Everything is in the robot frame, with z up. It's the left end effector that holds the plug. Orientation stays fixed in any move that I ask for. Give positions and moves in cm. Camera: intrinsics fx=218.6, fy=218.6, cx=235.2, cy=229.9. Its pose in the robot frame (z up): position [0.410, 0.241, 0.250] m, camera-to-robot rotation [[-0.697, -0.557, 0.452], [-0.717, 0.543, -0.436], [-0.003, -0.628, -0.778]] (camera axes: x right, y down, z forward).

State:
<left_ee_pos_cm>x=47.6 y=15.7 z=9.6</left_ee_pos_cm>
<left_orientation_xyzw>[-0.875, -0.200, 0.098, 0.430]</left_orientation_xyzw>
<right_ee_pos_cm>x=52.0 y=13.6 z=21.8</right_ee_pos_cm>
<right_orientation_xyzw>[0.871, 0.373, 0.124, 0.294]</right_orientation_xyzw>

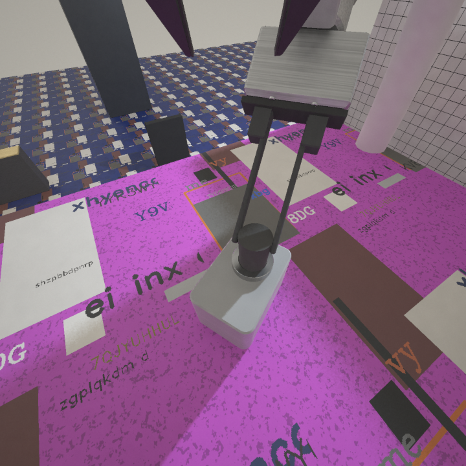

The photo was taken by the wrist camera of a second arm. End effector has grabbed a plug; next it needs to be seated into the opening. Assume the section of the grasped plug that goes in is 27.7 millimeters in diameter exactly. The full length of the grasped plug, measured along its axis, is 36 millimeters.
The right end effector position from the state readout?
x=52.0 y=13.6 z=21.8
